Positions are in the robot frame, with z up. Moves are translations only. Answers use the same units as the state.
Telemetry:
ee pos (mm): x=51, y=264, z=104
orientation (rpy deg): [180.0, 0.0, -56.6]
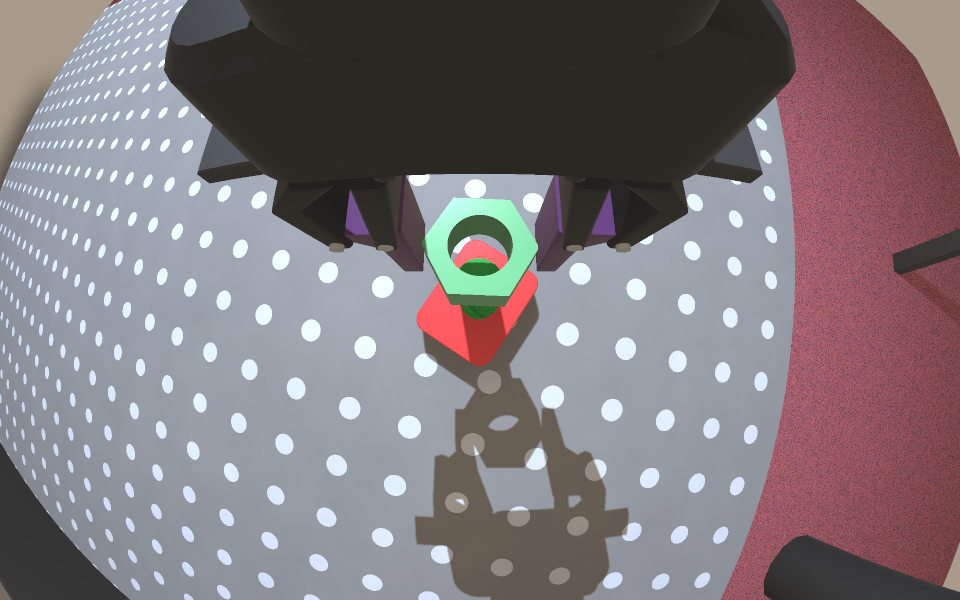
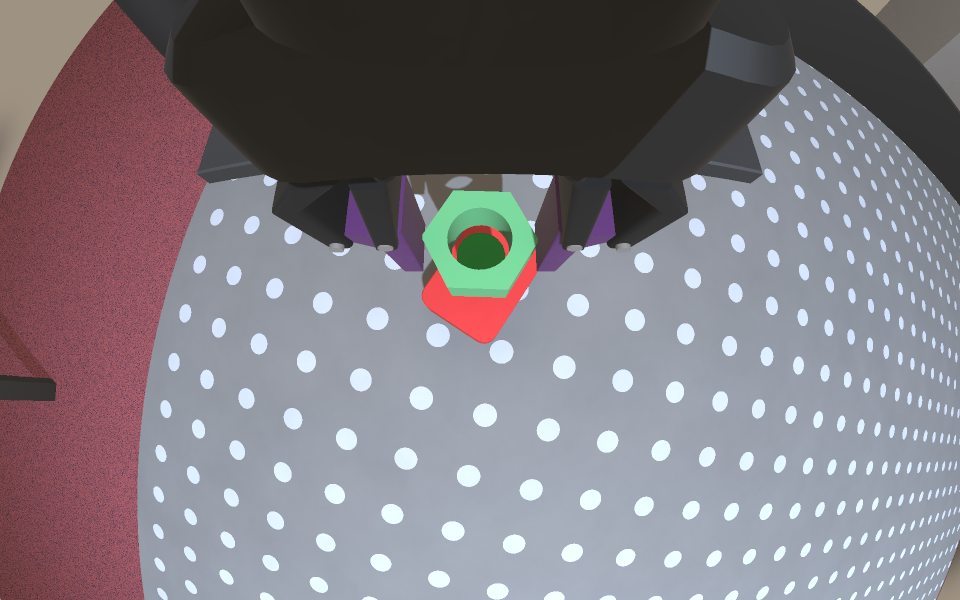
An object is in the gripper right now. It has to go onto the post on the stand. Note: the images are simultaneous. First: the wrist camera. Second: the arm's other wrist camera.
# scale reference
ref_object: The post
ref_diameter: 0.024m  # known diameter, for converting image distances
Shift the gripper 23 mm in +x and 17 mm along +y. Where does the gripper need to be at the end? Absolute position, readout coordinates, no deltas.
x=74, y=281, z=104
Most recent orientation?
[180.0, 0.0, -56.6]
